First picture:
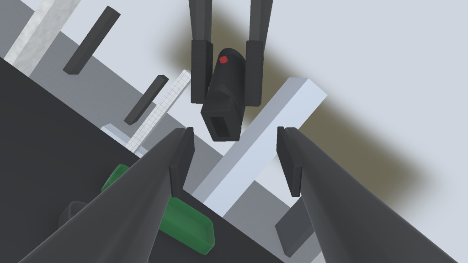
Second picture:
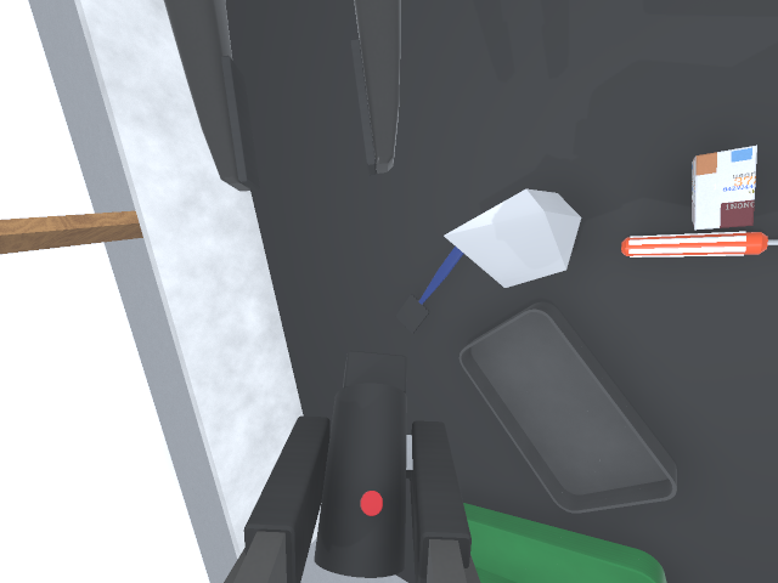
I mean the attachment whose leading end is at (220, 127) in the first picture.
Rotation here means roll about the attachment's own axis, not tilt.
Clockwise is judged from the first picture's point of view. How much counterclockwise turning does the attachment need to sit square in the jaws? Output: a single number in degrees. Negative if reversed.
-8

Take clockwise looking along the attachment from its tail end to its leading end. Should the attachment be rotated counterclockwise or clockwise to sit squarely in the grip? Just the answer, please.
counterclockwise

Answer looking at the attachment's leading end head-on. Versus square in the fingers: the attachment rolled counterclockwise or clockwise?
counterclockwise

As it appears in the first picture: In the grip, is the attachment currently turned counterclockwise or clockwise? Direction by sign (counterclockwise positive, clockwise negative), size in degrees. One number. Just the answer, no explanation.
8

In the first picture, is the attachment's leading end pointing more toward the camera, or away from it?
toward
